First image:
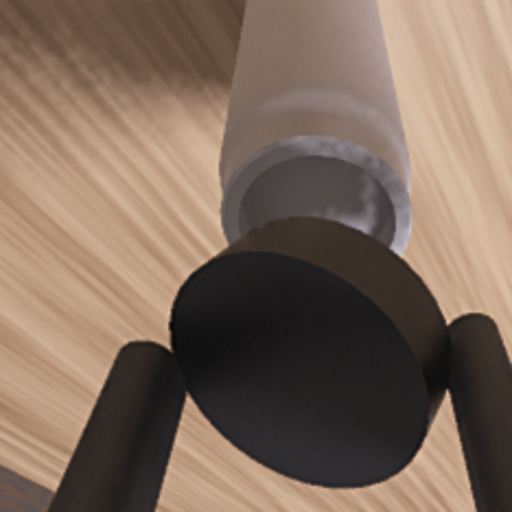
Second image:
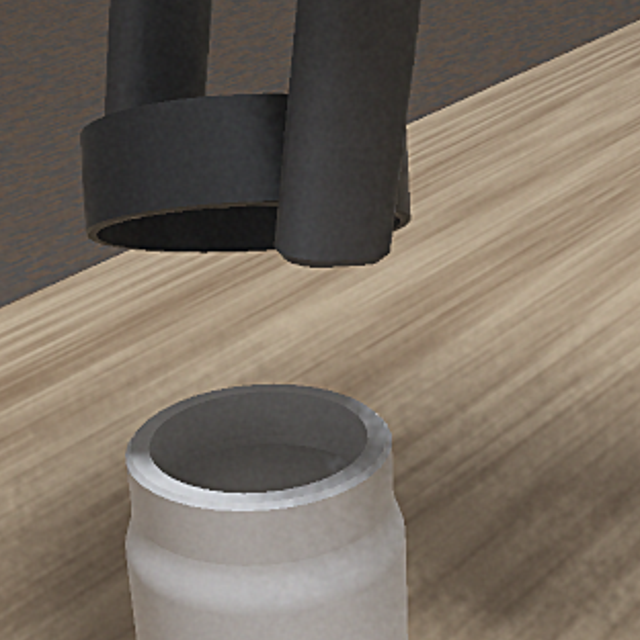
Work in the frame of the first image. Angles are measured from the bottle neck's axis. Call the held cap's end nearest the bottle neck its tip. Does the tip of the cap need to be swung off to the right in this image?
No.
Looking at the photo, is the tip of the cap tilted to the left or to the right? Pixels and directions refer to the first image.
To the right.
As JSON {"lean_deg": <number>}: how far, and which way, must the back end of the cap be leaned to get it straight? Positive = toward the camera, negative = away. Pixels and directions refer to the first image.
{"lean_deg": -12}
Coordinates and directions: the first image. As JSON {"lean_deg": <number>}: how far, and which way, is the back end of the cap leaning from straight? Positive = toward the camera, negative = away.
{"lean_deg": 12}
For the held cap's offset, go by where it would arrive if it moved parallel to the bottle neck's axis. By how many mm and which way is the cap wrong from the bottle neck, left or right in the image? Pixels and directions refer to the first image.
1.3 mm right
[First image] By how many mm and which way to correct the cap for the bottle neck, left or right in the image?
1.3 mm left
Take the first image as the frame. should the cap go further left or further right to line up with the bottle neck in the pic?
further left
